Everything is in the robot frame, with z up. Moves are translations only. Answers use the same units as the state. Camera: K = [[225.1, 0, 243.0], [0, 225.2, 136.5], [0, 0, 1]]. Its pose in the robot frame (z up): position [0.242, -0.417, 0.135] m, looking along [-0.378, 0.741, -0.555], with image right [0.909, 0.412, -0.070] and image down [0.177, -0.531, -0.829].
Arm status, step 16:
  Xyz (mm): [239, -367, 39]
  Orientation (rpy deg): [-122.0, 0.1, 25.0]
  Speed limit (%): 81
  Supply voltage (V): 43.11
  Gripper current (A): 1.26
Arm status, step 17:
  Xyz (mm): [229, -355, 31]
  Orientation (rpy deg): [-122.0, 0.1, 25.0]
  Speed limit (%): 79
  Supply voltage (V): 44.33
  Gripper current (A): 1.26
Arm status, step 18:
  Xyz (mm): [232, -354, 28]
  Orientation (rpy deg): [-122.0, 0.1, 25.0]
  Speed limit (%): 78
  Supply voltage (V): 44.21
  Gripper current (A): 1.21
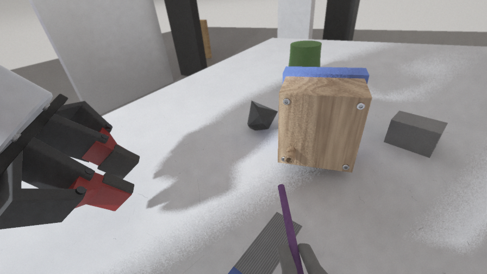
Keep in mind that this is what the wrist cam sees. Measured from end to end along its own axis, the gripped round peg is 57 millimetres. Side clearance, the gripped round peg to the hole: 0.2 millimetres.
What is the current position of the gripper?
[232, -354, 28]

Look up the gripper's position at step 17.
[229, -355, 31]
